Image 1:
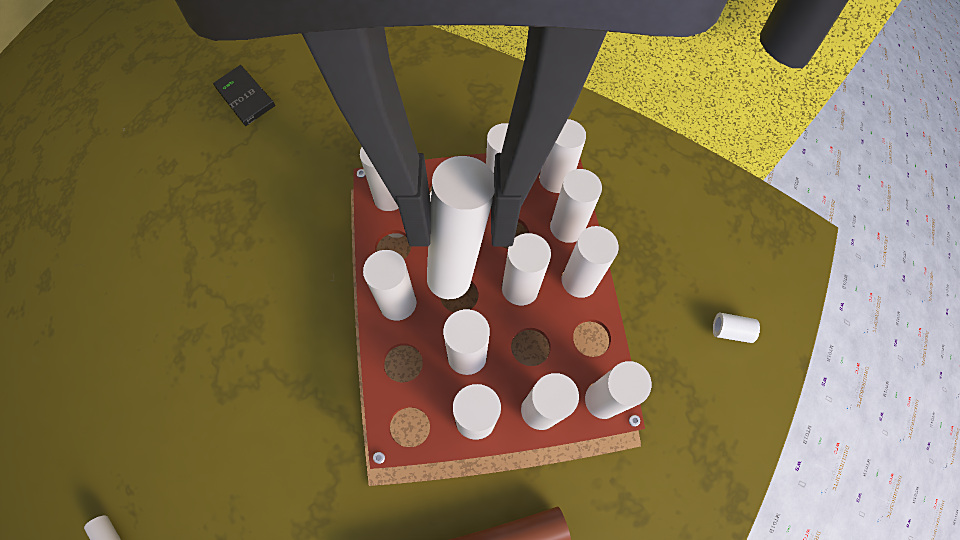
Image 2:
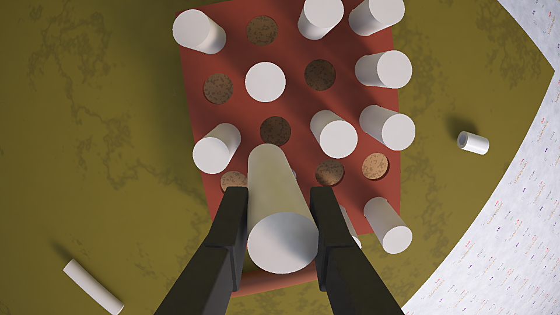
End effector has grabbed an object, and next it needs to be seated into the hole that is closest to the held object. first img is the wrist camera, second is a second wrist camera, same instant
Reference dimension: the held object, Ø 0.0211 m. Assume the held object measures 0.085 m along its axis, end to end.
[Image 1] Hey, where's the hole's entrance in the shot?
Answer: (459, 294)
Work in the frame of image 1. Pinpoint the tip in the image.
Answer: (448, 279)
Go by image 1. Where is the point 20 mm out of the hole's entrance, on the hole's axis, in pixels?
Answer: (458, 281)
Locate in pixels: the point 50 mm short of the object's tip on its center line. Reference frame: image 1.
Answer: (456, 231)
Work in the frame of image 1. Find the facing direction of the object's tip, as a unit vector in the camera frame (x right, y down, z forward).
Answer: [-0.11, 0.39, 0.91]
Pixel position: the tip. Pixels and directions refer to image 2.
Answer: (267, 161)
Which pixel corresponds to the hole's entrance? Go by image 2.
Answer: (275, 131)
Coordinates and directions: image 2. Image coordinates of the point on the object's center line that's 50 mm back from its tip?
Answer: (274, 197)
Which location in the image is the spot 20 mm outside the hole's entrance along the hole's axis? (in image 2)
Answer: (274, 137)
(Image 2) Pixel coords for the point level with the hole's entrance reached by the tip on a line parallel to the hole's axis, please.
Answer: (269, 143)
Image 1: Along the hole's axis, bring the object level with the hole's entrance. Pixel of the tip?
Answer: (451, 309)
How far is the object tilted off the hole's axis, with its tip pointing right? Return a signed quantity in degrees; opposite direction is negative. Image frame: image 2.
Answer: -5.6
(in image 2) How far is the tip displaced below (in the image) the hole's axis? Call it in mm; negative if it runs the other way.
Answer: 8.5
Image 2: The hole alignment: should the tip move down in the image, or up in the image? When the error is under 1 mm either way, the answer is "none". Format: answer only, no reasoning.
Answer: Up
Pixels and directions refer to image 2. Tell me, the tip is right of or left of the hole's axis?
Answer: Left
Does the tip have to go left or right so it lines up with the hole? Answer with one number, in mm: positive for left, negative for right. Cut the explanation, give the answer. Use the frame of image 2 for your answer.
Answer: -4.1
